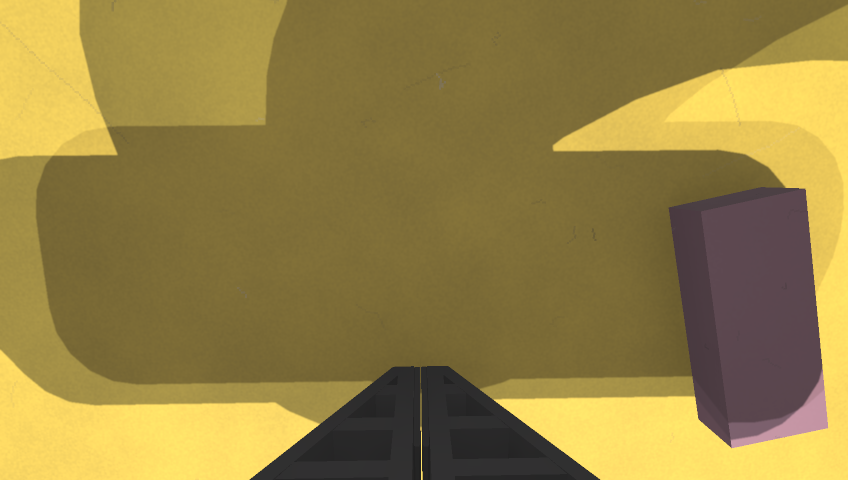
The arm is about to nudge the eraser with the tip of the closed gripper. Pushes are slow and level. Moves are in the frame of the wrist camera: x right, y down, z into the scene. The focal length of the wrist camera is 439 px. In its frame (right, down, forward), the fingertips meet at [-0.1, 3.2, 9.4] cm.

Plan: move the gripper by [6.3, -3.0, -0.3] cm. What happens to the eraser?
It slides, and turns clockwise by about 35° (seen from above).
